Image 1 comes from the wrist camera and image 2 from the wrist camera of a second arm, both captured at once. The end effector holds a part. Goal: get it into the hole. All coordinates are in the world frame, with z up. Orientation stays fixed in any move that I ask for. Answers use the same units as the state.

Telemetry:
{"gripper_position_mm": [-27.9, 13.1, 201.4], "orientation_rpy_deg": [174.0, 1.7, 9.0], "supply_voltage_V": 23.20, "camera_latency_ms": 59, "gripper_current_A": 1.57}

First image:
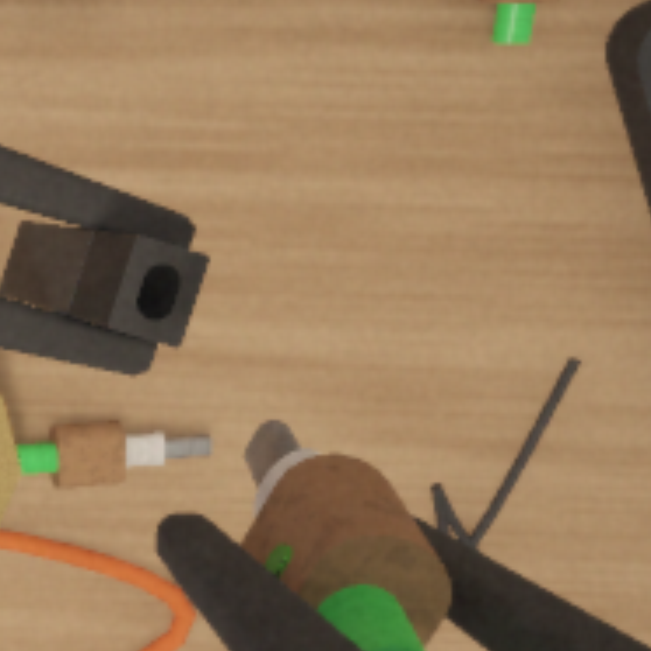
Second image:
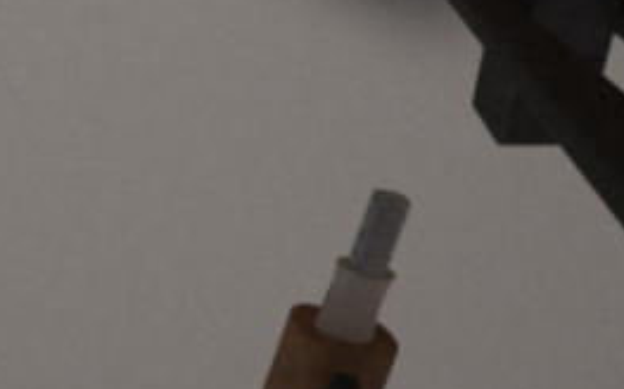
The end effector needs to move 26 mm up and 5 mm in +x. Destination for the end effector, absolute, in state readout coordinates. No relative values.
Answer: [-22.9, 13.1, 227.4]
